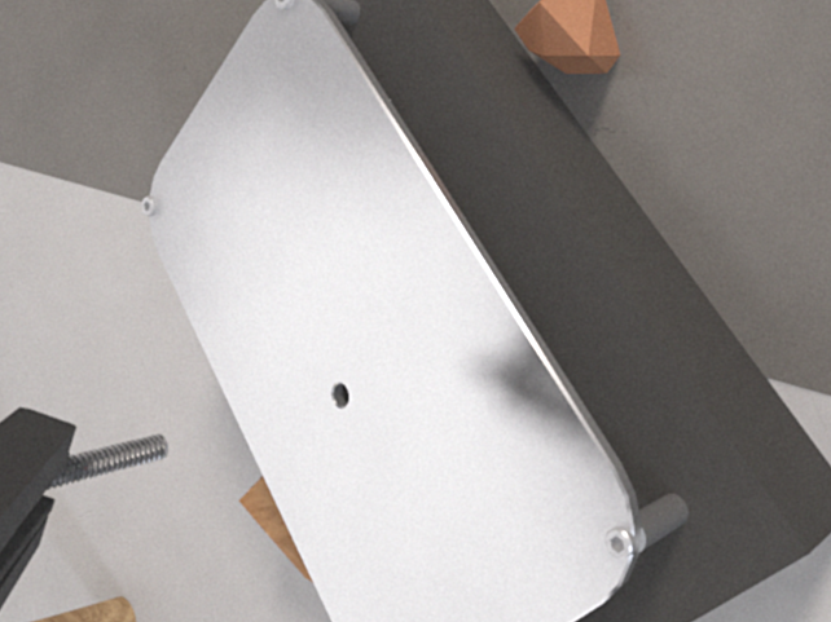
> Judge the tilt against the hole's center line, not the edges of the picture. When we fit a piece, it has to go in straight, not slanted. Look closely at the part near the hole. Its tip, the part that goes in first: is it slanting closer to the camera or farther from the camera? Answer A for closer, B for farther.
A

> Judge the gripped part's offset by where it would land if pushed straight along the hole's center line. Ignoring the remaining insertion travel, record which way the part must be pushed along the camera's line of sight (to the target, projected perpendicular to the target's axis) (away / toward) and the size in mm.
Away, 1.0 mm

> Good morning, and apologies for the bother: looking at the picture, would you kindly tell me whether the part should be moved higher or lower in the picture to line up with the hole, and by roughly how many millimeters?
Higher, by 1.3 mm
